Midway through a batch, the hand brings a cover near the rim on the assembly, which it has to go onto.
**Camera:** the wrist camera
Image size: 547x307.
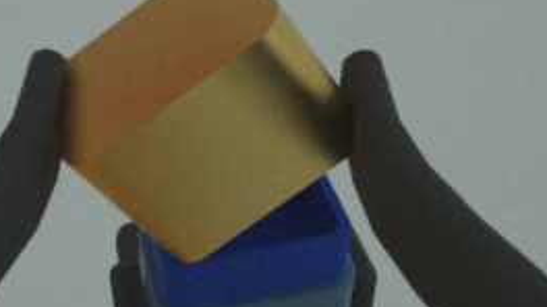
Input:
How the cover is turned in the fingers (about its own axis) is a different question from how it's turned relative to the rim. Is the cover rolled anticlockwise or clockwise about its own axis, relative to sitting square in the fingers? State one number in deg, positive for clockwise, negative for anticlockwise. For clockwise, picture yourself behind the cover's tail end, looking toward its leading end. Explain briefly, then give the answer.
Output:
Across its leading end, its midline runs from (159, 218) to (340, 90)
Square in the fingers, that would run from (156, 190) to (352, 117)
So it's rolled about 20° anticlockwise
Final answer: -20

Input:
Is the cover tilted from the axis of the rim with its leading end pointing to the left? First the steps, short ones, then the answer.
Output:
Leading end at (248, 155)
30 mm back along its center line: (154, 51)
If it were straight, that would be at (255, 15)
The difference has a component of 98.3 px to the left
At about 6.37 px/mm, that's 98.3 / 6.37 = 15.4 mm
Its tail end leans asin(15.4 / 30) = 31° that way, so its leading end points to the right
Final answer: no

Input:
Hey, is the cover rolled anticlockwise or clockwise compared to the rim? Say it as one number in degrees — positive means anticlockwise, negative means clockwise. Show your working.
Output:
Across its leading end, its midline runs from (159, 218) to (340, 90)
Matched to the rim, that would run from (158, 213) to (343, 95)
So it's rolled about 4° anticlockwise
Final answer: 4

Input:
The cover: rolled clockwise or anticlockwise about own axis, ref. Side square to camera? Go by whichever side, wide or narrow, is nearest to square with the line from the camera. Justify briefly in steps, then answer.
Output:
Across its leading end, its midline runs from (159, 218) to (340, 90)
Square to the camera, that would run from (166, 231) to (330, 80)
So it's rolled about 10° clockwise
Final answer: clockwise

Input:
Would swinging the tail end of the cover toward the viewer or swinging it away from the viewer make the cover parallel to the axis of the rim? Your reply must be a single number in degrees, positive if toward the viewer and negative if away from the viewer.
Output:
-10

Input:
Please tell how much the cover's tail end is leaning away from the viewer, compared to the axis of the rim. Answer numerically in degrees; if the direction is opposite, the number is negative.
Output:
-10

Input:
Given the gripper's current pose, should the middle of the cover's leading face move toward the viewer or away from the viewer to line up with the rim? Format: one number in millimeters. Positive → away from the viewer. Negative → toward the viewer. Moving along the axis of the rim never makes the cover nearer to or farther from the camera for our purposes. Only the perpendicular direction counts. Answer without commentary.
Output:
0.4
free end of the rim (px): (245, 204)
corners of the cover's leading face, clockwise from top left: (143, 169), (309, 49), (377, 138), (179, 276)
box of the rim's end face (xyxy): [142, 148, 357, 270]
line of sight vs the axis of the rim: 43°
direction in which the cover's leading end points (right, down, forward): [0.55, 0.64, 0.54]
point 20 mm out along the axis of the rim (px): (248, 124)
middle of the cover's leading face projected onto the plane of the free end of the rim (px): (246, 206)
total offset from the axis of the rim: 0.4 mm
